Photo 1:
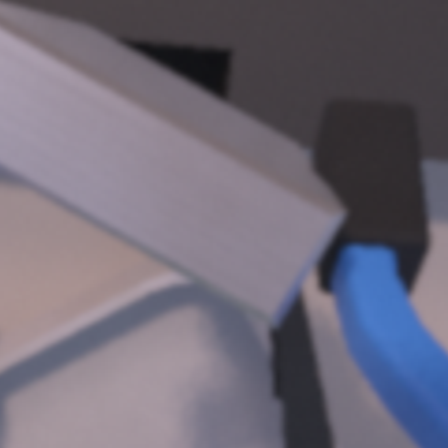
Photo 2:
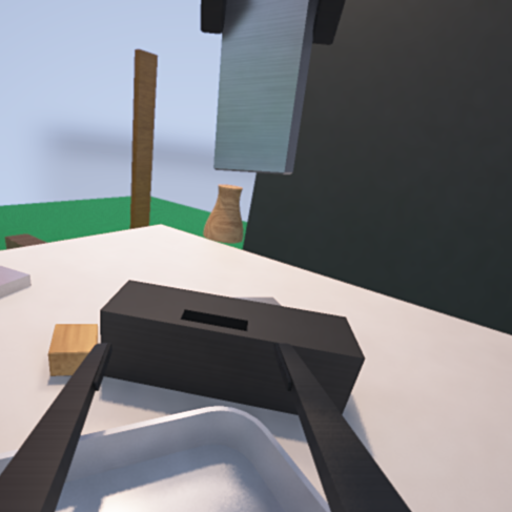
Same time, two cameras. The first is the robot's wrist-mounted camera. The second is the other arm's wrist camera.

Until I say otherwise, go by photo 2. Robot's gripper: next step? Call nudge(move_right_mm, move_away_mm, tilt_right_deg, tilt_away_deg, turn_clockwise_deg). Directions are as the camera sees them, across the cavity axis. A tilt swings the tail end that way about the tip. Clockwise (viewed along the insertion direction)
nudge(-5.4, 0.8, 4, -3, -24)
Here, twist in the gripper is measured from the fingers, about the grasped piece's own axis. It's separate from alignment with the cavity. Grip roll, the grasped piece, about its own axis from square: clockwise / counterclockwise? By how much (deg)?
24° clockwise
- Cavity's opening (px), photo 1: (141, 74)
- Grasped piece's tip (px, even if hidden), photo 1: (175, 117)
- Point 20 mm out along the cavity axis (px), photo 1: (139, 81)
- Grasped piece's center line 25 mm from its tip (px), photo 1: (161, 127)
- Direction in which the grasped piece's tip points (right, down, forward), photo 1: [0.11, -0.20, 0.97]
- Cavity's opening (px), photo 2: (214, 319)
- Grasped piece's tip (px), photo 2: (251, 172)
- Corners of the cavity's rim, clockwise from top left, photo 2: (184, 309), (248, 320), (247, 331), (180, 319)
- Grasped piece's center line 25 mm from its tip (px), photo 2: (259, 98)
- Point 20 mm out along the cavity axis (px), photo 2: (220, 282)
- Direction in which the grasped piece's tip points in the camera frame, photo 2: [-0.04, 0.90, 0.43]
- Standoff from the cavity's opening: 68.8 mm
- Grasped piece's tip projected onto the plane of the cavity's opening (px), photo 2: (225, 322)
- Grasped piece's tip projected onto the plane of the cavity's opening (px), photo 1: (169, 79)
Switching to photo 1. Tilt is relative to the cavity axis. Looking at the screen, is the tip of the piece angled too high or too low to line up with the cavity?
Too low
